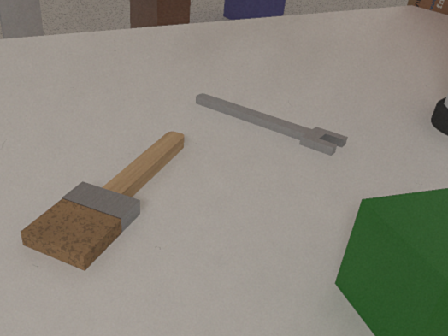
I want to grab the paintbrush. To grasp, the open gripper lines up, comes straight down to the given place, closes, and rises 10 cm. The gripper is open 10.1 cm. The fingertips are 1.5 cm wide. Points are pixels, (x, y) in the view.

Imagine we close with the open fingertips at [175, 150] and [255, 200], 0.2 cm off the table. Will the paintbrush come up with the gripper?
No.
